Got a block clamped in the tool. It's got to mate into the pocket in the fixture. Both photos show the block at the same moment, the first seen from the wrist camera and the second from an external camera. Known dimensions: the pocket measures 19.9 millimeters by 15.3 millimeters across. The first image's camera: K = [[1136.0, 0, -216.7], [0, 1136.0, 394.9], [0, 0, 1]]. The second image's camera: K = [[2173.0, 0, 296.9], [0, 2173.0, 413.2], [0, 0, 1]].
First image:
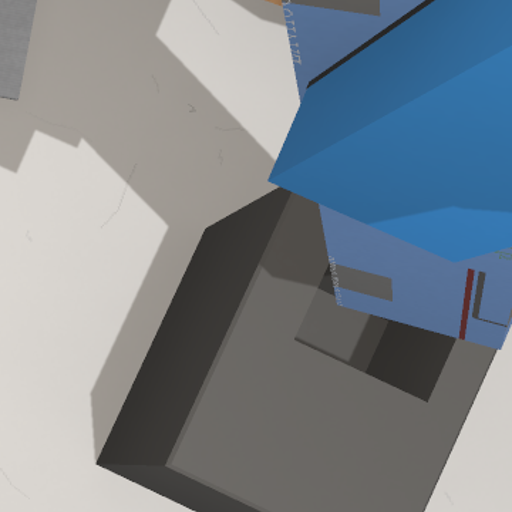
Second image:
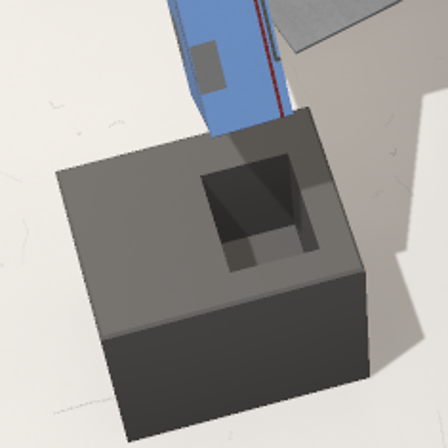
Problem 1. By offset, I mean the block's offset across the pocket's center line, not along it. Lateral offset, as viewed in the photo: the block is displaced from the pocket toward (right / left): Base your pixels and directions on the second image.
Left

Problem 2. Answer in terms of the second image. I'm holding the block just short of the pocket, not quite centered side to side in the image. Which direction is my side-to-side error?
Leftward.

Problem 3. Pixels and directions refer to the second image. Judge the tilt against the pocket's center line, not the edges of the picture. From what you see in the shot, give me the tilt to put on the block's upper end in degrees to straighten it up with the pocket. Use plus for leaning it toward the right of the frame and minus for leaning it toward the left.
6.1°

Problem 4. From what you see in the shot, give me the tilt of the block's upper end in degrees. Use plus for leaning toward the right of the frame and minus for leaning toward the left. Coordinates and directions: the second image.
-6.1°

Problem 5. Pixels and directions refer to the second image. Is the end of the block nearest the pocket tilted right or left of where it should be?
right

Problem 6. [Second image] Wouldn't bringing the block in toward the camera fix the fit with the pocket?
Yes

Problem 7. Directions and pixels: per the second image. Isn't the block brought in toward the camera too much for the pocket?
No

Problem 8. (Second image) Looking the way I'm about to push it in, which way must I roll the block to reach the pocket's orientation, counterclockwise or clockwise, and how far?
Clockwise, 1.6°.

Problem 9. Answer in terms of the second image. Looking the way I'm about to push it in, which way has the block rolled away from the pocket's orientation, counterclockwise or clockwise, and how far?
Counterclockwise, 1.6°.

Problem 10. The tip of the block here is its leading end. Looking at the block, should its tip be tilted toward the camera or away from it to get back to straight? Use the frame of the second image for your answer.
away

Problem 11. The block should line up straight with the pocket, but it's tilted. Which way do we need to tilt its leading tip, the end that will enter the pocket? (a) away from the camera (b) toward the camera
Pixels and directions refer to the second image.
a
